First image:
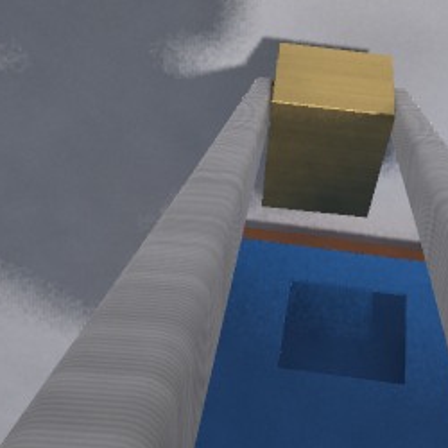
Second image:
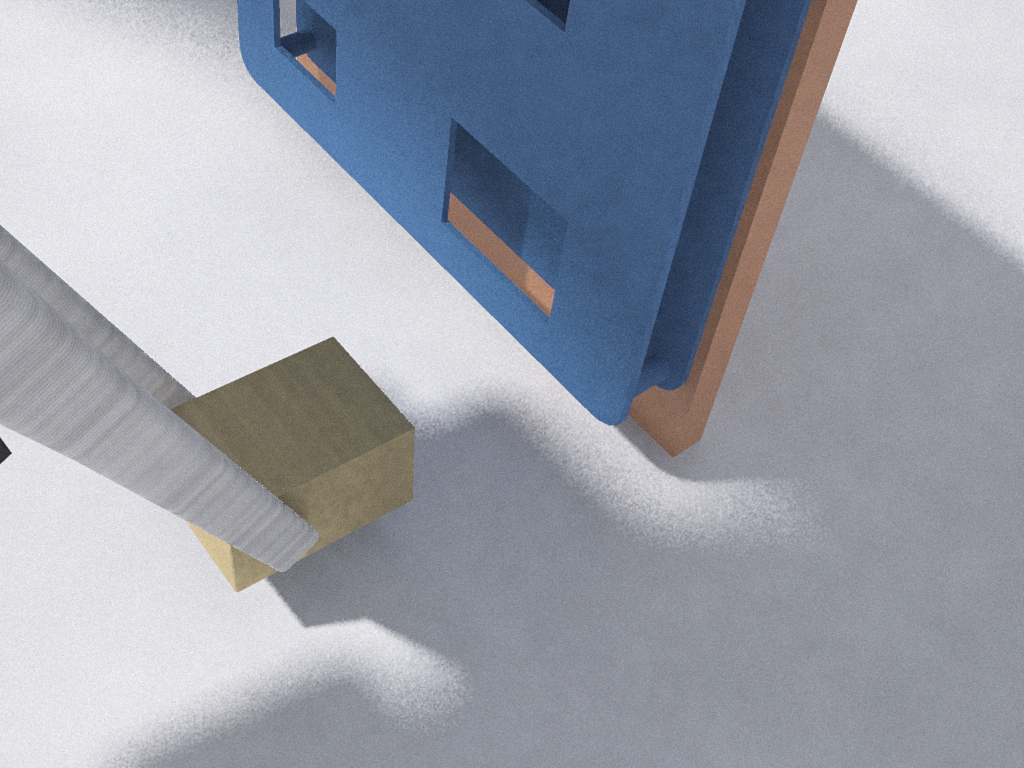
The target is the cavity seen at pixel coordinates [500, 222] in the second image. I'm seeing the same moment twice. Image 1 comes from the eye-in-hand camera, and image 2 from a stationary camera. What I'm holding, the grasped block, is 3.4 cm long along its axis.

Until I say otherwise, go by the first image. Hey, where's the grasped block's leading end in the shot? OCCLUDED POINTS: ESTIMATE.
[316, 181]

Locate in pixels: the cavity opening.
[345, 328]

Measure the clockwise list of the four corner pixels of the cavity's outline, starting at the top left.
[291, 277], [406, 293], [405, 384], [277, 367]

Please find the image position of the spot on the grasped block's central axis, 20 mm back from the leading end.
[326, 124]

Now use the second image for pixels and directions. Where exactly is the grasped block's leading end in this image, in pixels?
[373, 417]

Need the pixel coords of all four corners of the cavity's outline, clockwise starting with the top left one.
[451, 116], [568, 222], [548, 325], [441, 222]

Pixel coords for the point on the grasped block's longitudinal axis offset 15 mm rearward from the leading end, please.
[297, 455]

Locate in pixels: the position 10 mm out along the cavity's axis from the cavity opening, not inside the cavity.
[455, 244]

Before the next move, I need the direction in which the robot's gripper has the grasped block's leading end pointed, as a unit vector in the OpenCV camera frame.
[0.80, -0.40, 0.45]

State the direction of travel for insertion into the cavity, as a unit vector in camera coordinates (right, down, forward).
[0.77, -0.43, 0.47]

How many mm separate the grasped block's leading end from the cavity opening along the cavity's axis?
35.3 mm

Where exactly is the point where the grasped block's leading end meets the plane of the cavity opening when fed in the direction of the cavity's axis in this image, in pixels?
[531, 332]

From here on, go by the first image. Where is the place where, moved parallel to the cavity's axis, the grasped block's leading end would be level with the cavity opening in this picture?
[307, 263]

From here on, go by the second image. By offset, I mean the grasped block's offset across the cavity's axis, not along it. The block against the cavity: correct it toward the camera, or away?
toward the camera

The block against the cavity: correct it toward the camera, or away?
toward the camera

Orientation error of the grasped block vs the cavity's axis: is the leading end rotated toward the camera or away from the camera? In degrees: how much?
1° toward

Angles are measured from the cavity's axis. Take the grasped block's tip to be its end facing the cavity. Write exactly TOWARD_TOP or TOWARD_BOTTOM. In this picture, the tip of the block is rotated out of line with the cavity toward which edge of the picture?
TOWARD_BOTTOM

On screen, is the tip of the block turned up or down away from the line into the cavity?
down

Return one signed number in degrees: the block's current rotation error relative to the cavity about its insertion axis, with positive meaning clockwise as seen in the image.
-4
